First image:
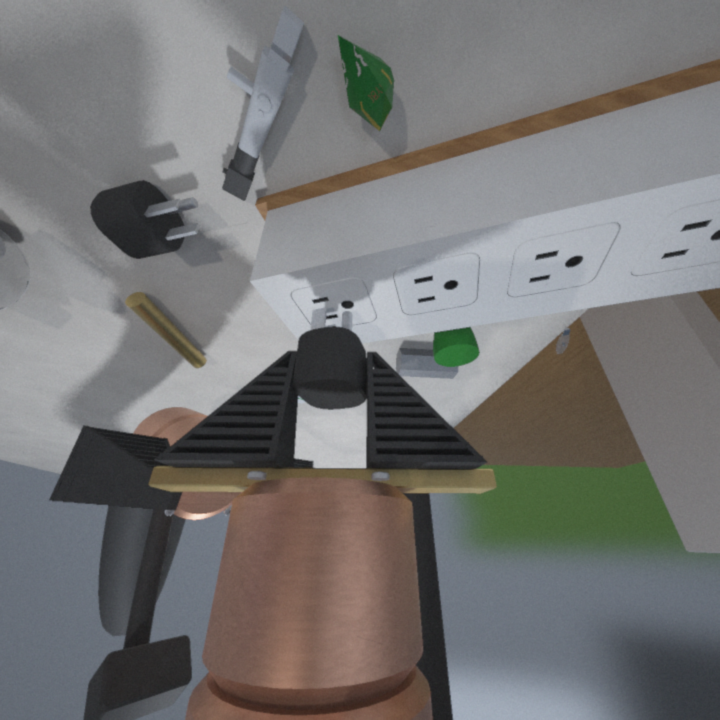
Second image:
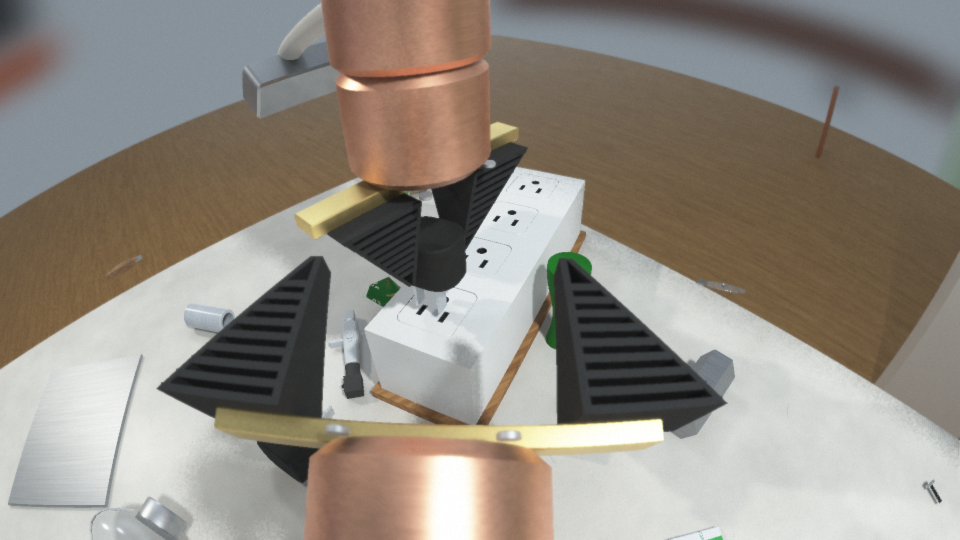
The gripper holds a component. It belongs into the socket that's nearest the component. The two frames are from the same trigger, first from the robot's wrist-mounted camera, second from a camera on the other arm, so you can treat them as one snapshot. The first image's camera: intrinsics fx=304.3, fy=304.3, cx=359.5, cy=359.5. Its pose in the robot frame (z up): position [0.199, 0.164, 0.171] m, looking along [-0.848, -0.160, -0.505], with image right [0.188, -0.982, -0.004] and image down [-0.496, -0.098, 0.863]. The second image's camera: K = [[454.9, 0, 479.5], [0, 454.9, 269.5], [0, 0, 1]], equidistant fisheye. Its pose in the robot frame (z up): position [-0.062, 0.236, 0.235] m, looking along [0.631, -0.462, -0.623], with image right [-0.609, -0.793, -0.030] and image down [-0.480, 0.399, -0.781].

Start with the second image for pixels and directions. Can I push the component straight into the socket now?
Yes. It's lined up and straight, so slide it straight in.
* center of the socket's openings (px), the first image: (335, 307)
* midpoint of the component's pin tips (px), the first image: (335, 315)
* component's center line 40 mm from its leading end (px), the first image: (330, 395)
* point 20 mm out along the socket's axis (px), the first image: (333, 342)
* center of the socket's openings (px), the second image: (437, 307)
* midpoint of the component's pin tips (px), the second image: (436, 299)
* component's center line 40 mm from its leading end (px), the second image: (428, 233)
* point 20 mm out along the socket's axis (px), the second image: (433, 276)
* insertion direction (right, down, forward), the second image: [0.03, 0.78, 0.62]
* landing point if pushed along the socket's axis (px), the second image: (437, 306)
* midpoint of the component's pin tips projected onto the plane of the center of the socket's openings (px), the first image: (335, 306)
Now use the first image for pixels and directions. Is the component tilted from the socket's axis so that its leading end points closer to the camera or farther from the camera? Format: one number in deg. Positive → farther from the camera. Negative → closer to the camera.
0.0
